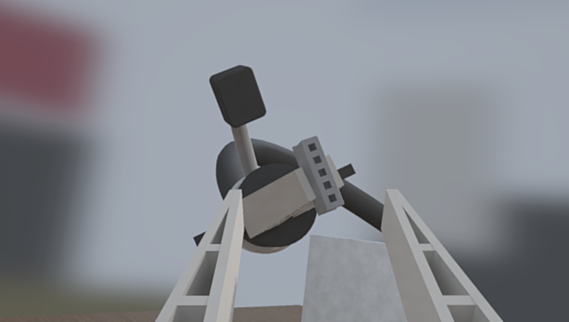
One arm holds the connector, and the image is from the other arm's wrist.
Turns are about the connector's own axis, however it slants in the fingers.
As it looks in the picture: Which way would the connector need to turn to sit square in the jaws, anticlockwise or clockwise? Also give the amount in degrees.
anticlockwise, 5°

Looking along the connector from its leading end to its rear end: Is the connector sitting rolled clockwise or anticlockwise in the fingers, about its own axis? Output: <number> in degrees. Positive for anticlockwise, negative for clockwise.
-5

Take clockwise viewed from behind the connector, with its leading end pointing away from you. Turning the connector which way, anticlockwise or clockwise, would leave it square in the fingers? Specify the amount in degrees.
clockwise, 5°

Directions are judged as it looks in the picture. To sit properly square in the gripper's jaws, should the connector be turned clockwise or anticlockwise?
anticlockwise
